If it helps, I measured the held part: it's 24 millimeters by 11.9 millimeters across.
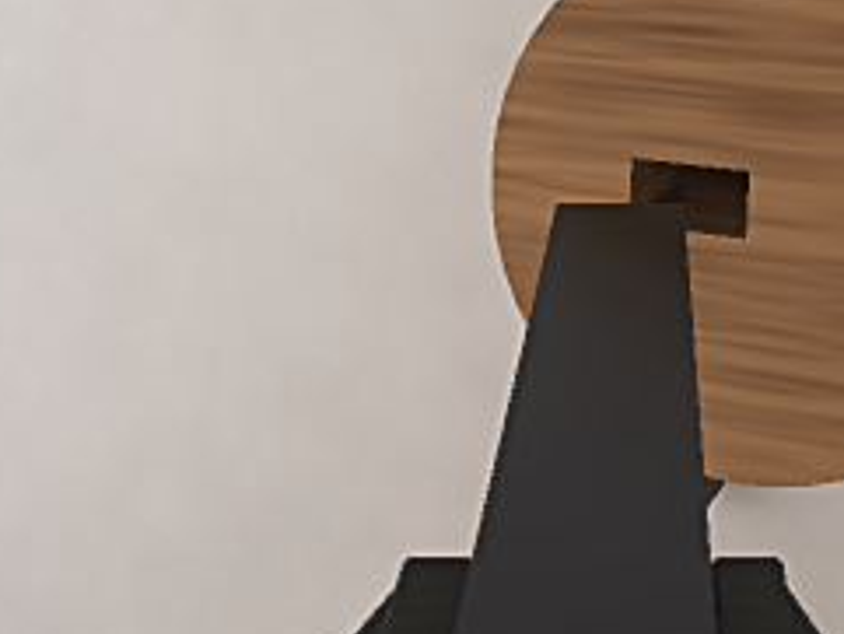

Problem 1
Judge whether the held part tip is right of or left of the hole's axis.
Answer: left
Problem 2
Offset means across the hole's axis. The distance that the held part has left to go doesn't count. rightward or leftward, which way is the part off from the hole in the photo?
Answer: leftward
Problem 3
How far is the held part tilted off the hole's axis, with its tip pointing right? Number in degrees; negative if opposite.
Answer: -15
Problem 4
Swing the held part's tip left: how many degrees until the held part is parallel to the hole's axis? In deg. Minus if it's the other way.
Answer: -15
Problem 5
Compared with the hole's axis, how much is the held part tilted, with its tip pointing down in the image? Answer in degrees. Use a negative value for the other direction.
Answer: -7
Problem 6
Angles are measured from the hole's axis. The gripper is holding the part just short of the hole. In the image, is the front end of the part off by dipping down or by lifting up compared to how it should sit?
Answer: up
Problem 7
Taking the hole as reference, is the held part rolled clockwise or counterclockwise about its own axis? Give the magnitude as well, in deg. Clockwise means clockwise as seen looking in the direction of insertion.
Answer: counterclockwise, 2°
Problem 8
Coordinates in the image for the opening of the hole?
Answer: (688, 198)
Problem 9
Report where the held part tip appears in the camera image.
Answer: (620, 235)
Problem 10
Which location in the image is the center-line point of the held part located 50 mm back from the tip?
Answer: (610, 368)
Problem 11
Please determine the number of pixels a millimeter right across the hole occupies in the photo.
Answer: 4.5
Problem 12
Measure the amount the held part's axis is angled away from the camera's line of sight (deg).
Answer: 21°
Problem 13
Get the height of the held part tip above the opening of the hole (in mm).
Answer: 35.0 mm
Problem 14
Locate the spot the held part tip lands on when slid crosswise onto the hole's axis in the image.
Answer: (645, 239)
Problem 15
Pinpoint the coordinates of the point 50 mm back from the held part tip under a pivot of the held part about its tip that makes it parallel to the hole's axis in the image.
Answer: (522, 321)
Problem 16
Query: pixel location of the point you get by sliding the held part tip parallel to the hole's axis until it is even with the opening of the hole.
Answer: (666, 195)
